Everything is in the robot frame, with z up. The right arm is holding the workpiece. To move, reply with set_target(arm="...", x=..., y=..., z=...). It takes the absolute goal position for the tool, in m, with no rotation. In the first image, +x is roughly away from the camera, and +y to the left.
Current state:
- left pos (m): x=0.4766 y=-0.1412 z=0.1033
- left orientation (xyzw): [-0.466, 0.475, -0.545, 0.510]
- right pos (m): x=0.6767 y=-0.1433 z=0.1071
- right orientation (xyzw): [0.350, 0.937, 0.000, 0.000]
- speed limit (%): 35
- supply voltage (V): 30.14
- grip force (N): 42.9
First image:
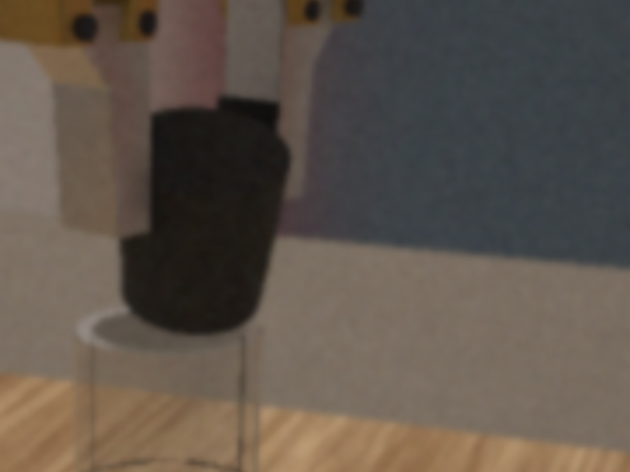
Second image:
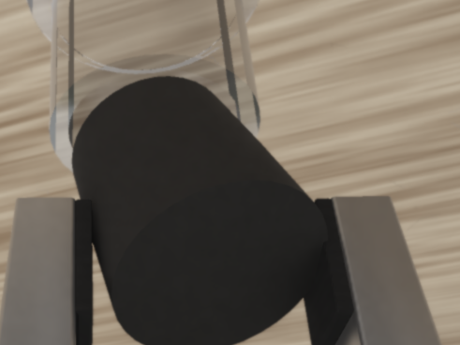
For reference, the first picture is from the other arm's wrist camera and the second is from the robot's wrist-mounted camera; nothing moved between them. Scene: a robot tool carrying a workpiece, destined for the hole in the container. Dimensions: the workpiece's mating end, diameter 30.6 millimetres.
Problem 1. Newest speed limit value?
35%
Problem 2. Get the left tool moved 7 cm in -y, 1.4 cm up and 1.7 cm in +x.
set_target(arm="left", x=0.4936, y=-0.2112, z=0.1173)
